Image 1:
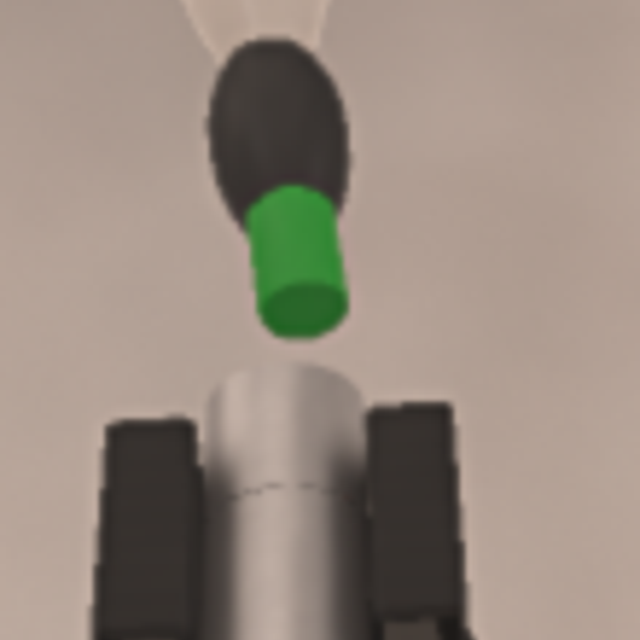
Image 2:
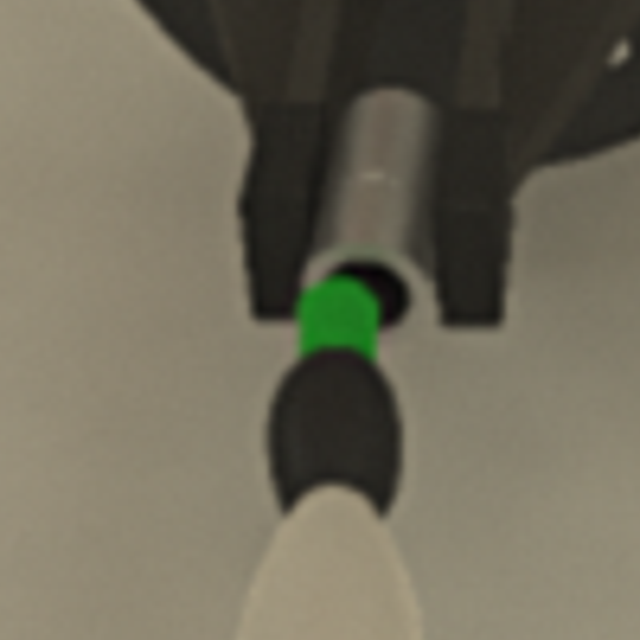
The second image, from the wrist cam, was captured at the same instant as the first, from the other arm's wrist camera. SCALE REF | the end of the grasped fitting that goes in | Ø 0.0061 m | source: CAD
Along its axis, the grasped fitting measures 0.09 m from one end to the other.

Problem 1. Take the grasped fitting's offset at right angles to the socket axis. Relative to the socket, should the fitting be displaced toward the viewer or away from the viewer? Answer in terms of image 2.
Away from the viewer
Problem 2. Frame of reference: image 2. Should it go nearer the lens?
No
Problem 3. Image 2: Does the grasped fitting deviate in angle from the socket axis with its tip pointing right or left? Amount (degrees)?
Left, 6°
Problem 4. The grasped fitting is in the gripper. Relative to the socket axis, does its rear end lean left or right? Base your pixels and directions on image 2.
Right
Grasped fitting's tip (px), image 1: (304, 311)
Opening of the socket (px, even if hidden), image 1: (285, 413)
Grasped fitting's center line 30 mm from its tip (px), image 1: (262, 24)
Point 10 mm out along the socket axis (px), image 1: (285, 298)
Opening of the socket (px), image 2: (366, 295)
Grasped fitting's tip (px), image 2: (338, 308)
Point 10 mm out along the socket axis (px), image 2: (353, 369)
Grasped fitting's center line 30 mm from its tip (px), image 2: (333, 563)
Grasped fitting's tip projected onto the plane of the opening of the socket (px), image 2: (346, 265)
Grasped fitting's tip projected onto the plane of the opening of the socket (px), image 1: (305, 382)
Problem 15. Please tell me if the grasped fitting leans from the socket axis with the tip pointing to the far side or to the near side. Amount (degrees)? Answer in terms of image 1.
Near side, 1°
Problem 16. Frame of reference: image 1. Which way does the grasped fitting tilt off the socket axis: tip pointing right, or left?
Right
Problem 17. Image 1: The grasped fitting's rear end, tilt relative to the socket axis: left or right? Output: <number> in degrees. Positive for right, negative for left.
-6
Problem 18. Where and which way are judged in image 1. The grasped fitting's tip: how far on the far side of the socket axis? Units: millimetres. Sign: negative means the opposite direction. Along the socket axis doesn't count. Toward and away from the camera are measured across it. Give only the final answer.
-3.0
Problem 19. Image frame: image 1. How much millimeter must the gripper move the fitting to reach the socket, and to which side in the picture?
1.3 mm to the left
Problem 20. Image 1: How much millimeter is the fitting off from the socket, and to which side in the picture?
1.3 mm to the right
